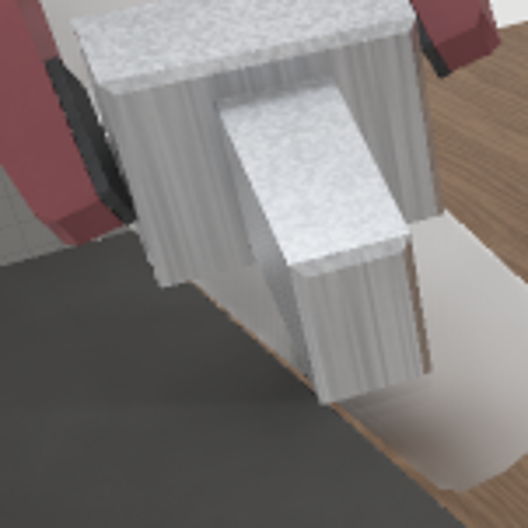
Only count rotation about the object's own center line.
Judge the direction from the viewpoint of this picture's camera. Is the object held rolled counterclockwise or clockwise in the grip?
clockwise
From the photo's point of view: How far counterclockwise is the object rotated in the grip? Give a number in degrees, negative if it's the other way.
-18
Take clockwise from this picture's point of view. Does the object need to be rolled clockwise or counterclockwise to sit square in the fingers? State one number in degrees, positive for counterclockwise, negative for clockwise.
18
